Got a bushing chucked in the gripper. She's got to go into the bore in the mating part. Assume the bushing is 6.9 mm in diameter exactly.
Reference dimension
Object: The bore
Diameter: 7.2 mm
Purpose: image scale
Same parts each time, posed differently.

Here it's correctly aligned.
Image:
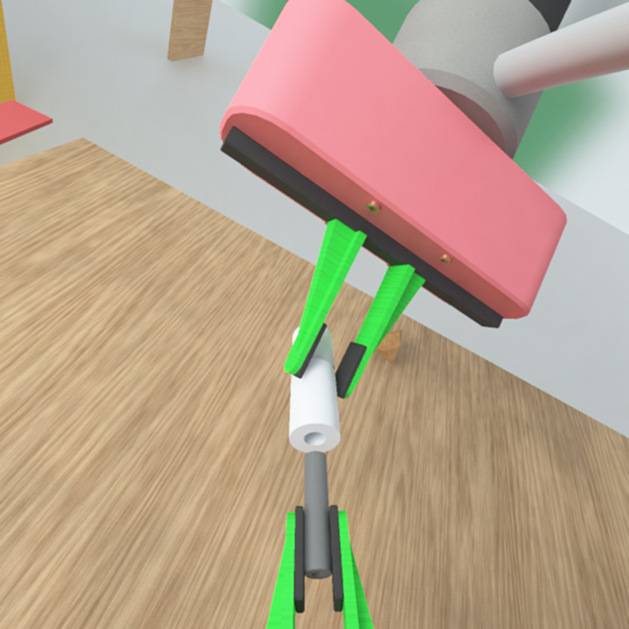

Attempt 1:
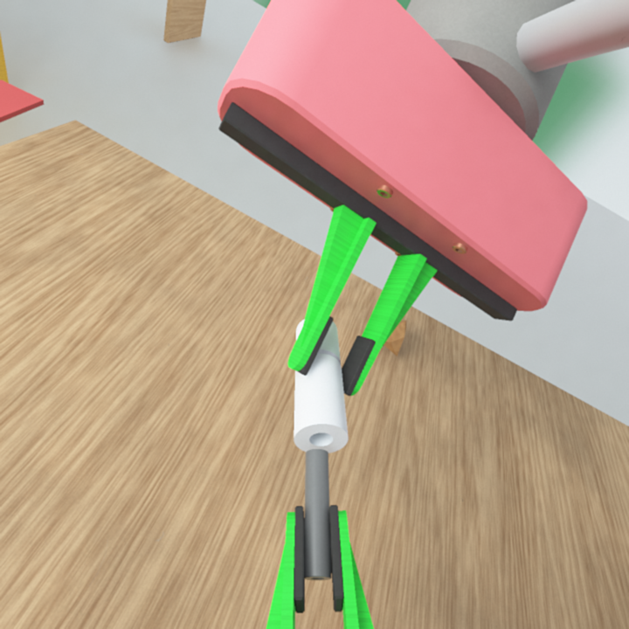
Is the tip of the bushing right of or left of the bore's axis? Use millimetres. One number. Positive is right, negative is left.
-1.4
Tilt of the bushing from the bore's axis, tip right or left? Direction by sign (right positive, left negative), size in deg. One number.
1
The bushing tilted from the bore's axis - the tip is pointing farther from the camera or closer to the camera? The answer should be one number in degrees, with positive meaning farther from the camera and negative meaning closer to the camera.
-9
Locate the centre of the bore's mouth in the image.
(321, 439)
